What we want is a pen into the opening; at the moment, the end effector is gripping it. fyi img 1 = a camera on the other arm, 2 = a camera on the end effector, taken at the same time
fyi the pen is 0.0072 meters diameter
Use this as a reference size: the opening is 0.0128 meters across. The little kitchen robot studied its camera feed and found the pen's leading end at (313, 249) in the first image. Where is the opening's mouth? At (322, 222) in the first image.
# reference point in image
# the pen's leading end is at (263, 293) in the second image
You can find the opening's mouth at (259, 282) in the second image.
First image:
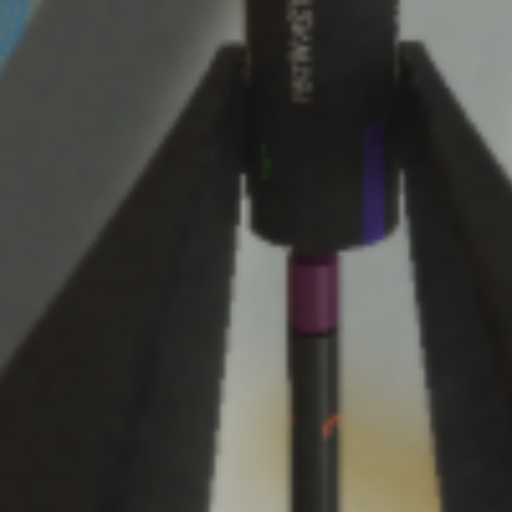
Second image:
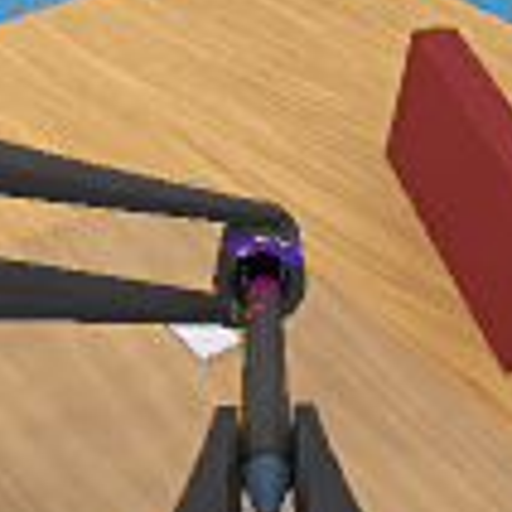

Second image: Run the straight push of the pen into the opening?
Yes. It's lined up and straight, so push it straight in.
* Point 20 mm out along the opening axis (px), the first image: (324, 362)
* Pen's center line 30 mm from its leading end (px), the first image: (315, 451)
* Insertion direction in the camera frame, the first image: [-0.01, -0.98, -0.22]
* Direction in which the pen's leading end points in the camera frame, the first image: [-0.01, -0.97, -0.23]
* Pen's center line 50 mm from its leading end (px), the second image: (264, 369)
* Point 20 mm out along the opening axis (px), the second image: (259, 306)
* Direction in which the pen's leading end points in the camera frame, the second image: [-0.01, -0.37, 0.93]
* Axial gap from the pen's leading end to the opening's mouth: 4 mm
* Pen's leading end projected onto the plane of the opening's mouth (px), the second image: (263, 288)
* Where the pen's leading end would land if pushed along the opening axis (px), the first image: (313, 219)
